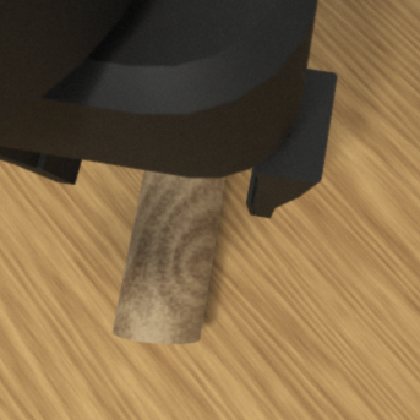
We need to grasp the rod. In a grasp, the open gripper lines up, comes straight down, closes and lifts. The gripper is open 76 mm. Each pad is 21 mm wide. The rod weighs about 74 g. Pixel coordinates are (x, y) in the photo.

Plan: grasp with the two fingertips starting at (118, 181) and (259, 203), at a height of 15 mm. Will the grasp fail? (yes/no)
no
